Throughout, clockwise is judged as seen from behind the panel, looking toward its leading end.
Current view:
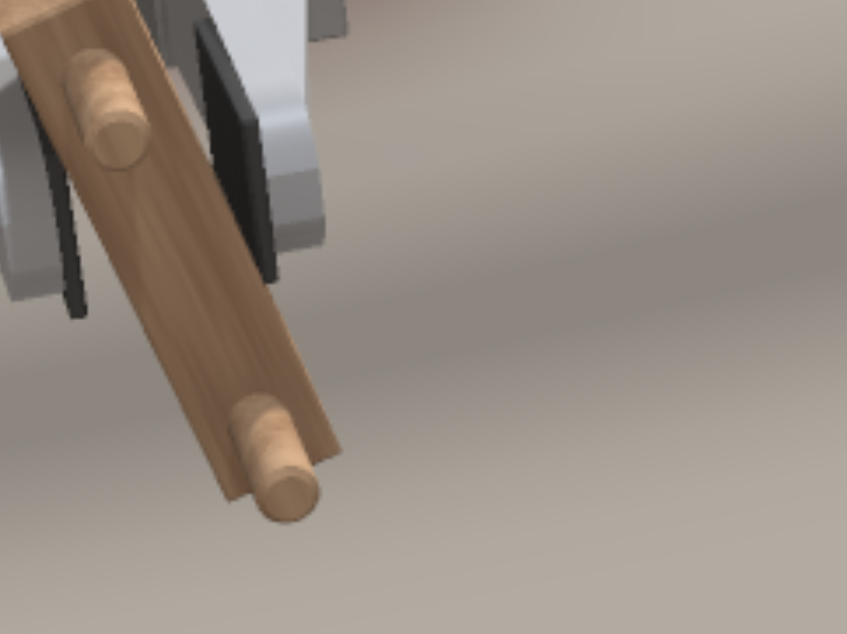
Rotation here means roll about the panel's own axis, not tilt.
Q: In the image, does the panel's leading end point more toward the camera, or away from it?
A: Toward

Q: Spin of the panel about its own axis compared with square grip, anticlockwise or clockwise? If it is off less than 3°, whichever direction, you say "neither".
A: Clockwise

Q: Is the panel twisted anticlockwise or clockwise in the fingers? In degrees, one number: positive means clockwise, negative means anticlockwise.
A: 16
